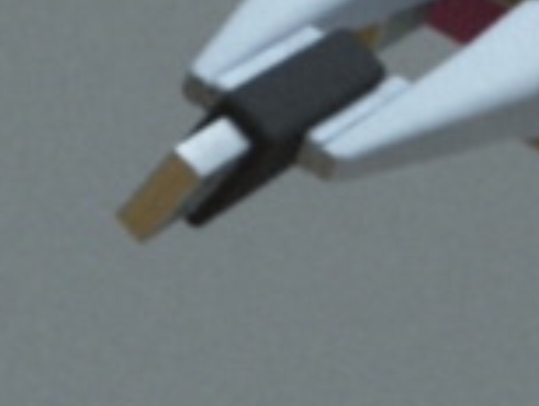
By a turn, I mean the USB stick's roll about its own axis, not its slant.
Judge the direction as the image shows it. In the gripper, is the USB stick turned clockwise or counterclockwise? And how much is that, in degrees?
clockwise, 19°

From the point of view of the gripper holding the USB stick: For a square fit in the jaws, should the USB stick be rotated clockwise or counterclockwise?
clockwise

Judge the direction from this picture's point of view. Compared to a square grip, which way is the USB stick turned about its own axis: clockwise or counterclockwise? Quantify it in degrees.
clockwise, 19°
